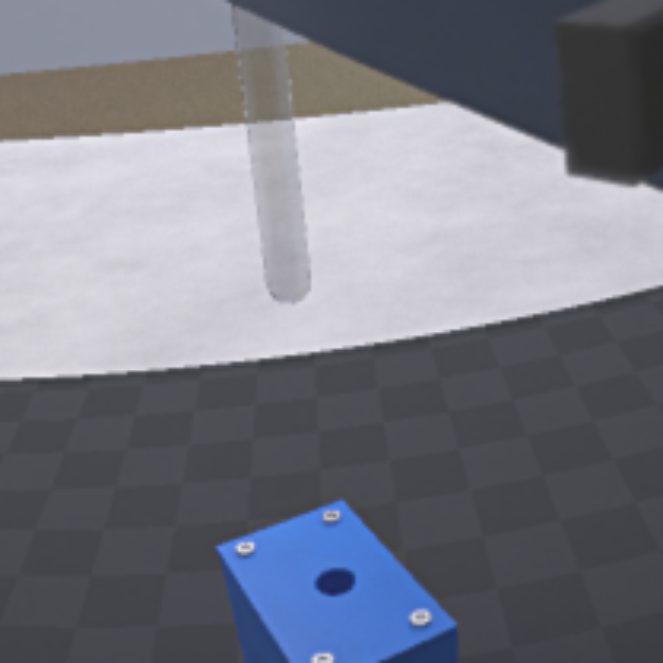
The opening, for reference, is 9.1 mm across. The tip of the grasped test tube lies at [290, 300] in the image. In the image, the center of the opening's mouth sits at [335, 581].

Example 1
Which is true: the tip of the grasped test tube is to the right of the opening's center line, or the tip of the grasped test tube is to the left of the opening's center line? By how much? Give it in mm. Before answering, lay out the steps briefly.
Bottom at [290, 300], opening at [335, 581]
Gap along the axis ≈ 75.4 mm
Pushed straight in, it lands at [335, 581]
Its miss has a component of 0.3 px to the left
Scale that way ≈ 4.52 px/mm
Offset = 0.3 / 4.52 = 0.1 mm
Final answer: 0.1 mm left

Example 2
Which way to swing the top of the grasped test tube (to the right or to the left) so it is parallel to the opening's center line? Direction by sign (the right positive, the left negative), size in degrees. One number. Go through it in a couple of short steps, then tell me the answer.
Bottom at [290, 300]
50 mm back along its center line: [261, 46]
If it were straight, that would be at [249, 45]
The difference has a component of 11.6 px to the right
At about 5.75 px/mm, that's 11.6 / 5.75 = 2.0 mm
Its top leans asin(2.0 / 50) = 2° that way, so its bottom points to the left
Final answer: -2

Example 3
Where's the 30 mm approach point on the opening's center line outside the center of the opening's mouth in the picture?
[320, 484]

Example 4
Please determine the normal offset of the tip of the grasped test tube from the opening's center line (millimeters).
0.1
